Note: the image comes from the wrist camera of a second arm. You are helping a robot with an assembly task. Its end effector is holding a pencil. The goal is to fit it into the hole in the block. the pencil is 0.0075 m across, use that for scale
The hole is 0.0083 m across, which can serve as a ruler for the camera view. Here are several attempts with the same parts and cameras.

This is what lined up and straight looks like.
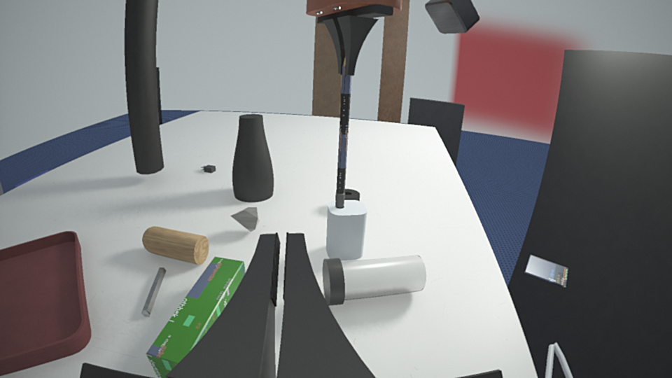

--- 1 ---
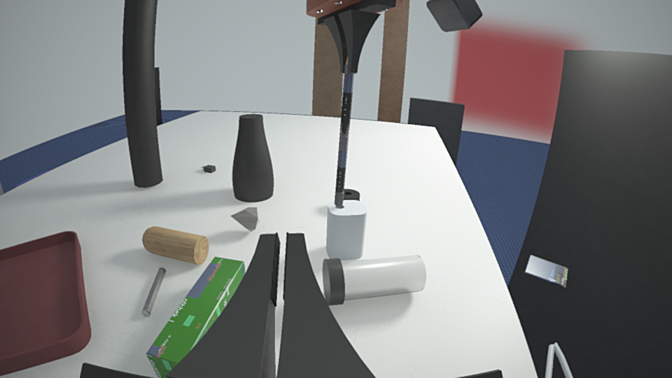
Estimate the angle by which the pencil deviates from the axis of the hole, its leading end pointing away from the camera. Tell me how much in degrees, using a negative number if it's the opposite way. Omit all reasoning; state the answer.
4

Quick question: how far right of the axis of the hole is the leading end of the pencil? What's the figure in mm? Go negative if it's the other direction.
-1.1

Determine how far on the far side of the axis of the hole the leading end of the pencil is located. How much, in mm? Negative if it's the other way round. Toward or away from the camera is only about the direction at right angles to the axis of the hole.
-0.7

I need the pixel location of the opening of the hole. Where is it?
[339, 206]

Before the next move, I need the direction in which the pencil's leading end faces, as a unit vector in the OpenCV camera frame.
[-0.07, 0.89, 0.45]

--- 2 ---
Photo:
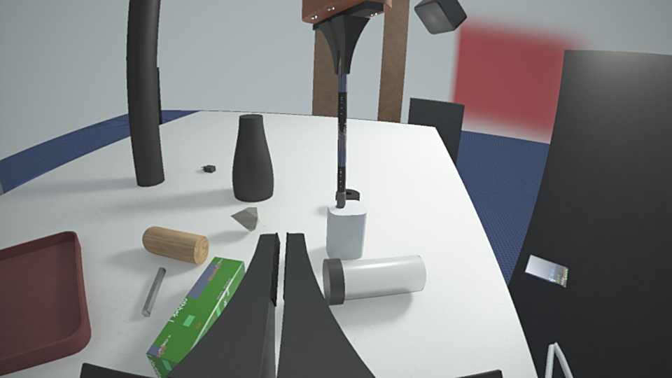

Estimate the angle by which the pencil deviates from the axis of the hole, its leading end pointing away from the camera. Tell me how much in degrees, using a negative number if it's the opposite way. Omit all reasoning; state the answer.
-5

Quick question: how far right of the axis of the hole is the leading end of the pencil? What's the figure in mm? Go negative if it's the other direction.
1.3

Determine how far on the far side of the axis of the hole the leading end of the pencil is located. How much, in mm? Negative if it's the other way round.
0.2

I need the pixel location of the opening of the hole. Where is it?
[339, 206]

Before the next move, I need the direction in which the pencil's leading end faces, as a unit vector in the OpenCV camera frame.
[-0.01, 0.95, 0.30]

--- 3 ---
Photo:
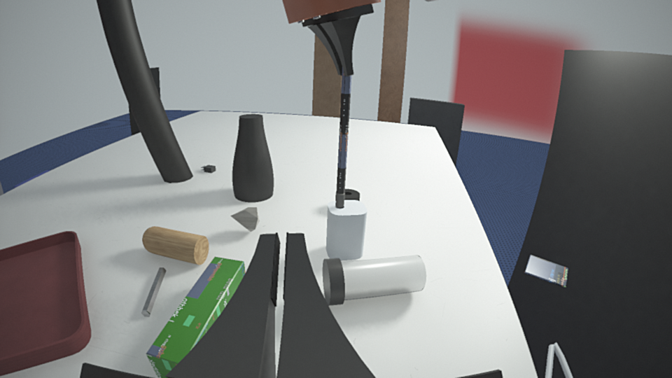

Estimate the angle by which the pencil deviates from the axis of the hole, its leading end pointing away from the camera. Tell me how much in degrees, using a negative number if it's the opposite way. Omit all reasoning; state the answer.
0

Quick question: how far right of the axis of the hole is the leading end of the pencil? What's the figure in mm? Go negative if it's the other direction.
0.0

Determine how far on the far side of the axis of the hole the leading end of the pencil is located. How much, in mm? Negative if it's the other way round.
-0.1

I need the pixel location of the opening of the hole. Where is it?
[339, 206]

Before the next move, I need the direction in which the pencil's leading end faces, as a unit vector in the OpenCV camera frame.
[-0.05, 0.92, 0.39]

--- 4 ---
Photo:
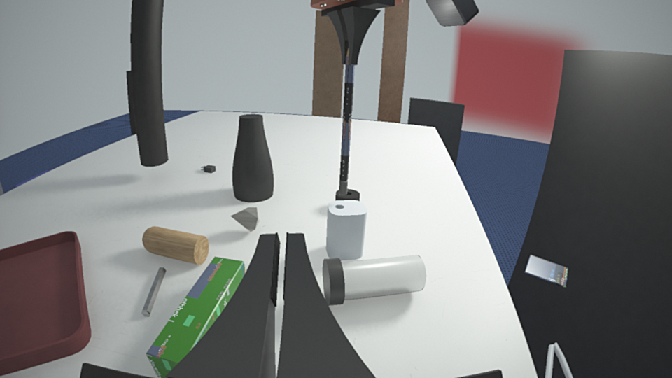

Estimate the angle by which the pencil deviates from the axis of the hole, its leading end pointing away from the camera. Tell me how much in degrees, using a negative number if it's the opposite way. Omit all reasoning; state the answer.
0

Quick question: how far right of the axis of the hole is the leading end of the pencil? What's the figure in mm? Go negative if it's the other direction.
2.1

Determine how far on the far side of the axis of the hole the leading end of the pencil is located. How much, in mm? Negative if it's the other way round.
9.3

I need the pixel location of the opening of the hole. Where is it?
[339, 206]

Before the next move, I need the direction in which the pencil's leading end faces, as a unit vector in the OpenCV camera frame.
[-0.05, 0.92, 0.39]

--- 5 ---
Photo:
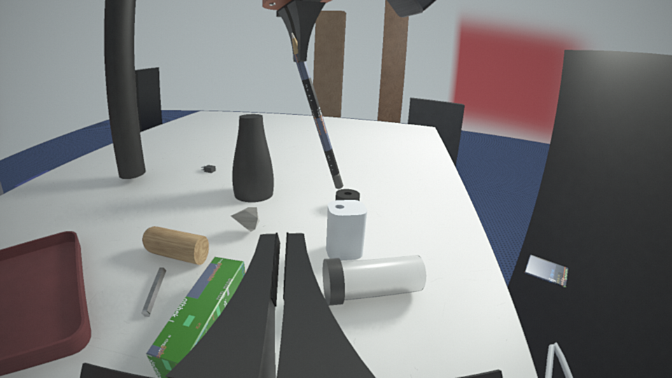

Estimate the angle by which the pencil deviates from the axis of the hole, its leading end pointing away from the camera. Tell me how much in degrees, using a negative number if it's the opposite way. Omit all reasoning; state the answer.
3

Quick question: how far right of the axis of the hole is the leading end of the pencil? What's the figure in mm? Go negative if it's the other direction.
-0.8

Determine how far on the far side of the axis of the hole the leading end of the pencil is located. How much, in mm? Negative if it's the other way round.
6.1

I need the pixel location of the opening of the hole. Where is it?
[339, 206]

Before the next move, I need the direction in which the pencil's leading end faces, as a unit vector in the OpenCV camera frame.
[0.27, 0.87, 0.41]

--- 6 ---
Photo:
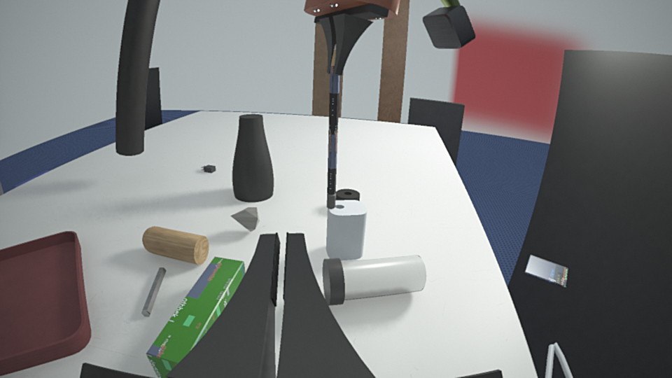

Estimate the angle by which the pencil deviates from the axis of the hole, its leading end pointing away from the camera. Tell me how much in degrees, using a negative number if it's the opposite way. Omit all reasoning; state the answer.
-1

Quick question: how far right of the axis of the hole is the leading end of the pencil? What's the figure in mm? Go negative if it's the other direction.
-7.3

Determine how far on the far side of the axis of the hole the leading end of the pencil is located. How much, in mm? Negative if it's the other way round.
-3.4

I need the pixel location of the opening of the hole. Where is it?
[339, 206]

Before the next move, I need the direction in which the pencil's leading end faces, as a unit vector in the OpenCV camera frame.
[-0.03, 0.93, 0.37]

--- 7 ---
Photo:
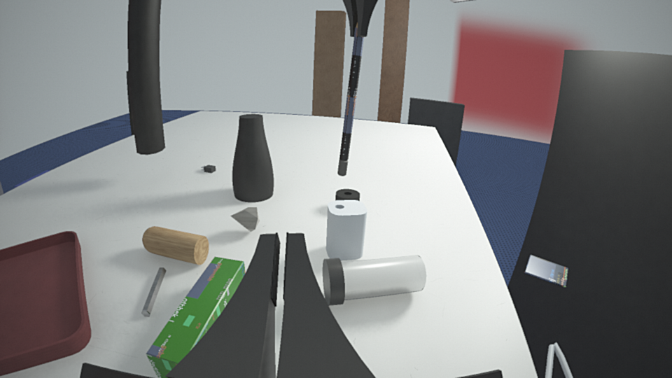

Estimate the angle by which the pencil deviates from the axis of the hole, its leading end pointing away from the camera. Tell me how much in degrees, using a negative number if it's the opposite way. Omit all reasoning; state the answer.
0

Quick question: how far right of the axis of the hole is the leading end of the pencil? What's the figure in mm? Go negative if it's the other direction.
0.3

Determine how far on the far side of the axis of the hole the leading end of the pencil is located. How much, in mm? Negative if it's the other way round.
-3.3

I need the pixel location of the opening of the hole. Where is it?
[339, 206]

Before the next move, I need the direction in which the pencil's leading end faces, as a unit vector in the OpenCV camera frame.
[-0.11, 0.92, 0.38]
